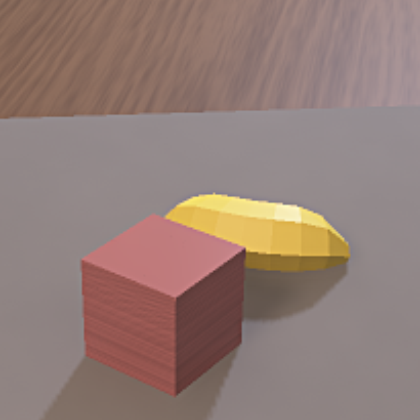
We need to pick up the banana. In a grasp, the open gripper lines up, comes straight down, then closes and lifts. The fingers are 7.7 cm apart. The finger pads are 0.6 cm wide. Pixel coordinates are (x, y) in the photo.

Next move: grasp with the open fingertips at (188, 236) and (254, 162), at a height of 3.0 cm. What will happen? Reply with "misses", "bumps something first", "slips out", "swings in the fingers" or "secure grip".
misses
